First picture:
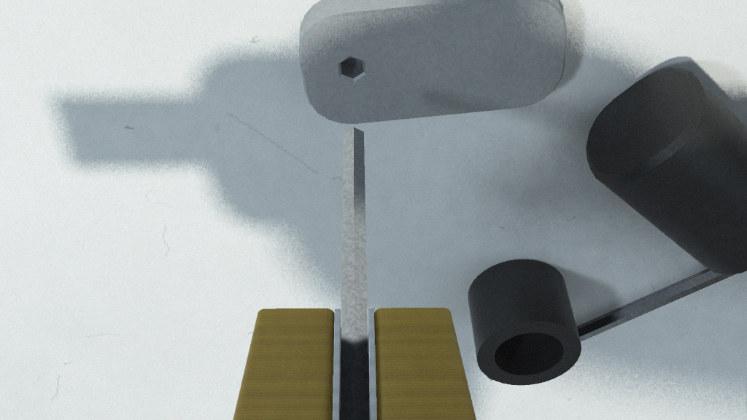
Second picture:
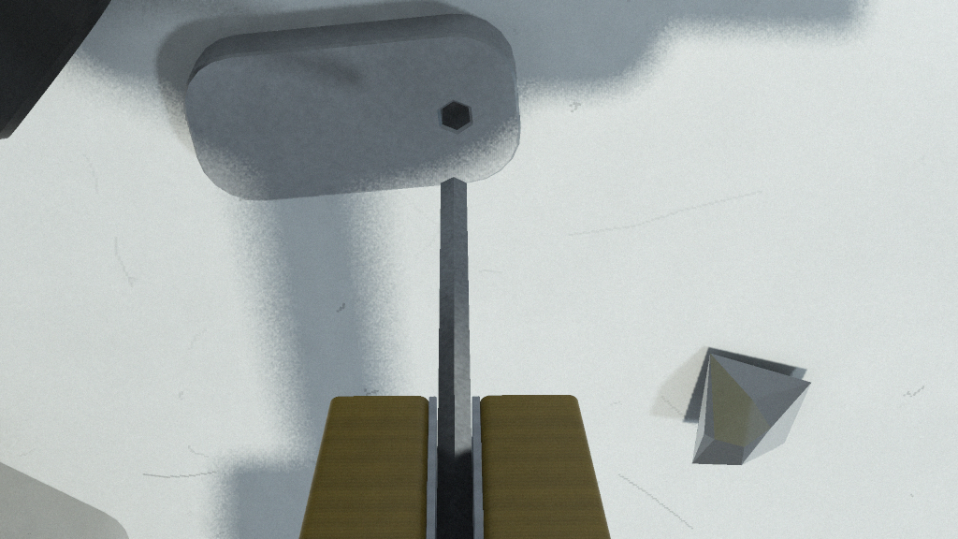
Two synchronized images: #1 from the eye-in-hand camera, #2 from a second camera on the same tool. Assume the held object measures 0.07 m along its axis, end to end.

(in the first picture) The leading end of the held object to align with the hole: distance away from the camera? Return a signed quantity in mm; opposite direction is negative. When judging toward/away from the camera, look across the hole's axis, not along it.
0.0
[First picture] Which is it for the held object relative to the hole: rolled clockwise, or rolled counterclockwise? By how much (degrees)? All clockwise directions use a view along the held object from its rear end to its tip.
clockwise, 6 degrees
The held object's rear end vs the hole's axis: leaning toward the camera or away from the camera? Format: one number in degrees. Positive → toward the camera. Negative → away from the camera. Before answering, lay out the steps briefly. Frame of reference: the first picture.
Tip at [353, 135]
50 mm back along its center line: [354, 365]
If it were straight, that would be at [360, 382]
The difference has a component of 16.0 px toward the camera
At about 4.78 px/mm, that's 16.0 / 4.78 = 3.3 mm
Its rear end leans asin(3.3 / 50) = 4° that way, so its tip points away from the camera
Answer: +4
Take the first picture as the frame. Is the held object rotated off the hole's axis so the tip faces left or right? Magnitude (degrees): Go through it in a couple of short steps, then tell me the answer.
Tip at [353, 135]
50 mm back along its center line: [354, 365]
If it were straight, that would be at [360, 382]
The difference has a component of 5.4 px left
At about 7.97 px/mm, that's 5.4 / 7.97 = 0.7 mm
Its rear end leans asin(0.7 / 50) = 1° that way, so its tip points right
Answer: right, 1 degree
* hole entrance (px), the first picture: [352, 69]
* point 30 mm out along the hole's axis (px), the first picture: [355, 176]
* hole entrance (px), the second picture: [455, 117]
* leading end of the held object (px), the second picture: [453, 188]
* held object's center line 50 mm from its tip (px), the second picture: [454, 483]
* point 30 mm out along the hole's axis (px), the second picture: [452, 230]
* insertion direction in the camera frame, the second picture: [-0.01, -0.58, 0.81]
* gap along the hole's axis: 19.8 mm
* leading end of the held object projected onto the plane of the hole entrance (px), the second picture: [455, 117]
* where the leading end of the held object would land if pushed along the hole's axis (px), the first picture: [351, 69]
